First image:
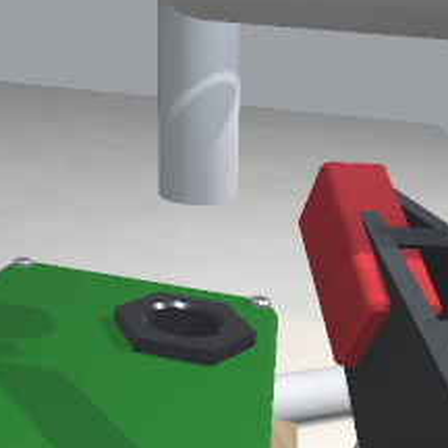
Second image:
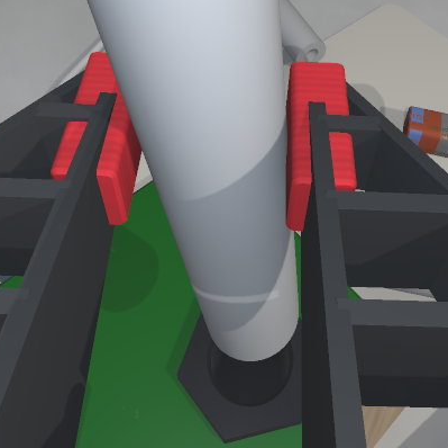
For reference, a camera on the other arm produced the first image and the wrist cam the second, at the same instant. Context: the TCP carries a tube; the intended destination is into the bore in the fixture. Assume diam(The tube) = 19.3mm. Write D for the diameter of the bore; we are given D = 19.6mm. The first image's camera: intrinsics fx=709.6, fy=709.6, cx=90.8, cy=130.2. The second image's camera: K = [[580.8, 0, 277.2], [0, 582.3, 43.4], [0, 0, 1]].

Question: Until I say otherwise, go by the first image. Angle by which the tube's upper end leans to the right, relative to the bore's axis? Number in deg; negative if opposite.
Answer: -5
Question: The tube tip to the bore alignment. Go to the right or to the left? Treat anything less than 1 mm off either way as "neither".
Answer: neither
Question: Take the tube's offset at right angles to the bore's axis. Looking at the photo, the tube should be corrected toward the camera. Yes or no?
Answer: No
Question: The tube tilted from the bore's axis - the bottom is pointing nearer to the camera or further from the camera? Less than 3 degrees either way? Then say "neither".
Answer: further
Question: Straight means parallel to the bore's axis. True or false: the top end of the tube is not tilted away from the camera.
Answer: True
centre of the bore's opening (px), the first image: [184, 318]
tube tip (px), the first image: [197, 193]
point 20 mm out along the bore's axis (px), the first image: [191, 243]
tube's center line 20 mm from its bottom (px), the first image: [198, 113]
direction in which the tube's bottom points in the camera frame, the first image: [0.03, 0.98, 0.20]
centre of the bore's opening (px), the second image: [250, 356]
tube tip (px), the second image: [252, 310]
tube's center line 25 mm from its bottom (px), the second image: [241, 256]
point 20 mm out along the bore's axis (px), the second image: [252, 327]
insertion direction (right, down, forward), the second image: [-0.06, 0.71, 0.70]
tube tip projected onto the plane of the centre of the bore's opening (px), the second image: [248, 362]
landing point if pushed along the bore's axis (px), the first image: [185, 320]
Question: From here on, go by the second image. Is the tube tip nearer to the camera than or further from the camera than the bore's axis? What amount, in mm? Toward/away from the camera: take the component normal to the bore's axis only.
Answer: 1.3 mm nearer
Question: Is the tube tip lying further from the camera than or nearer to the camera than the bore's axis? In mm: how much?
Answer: 1.3 mm nearer
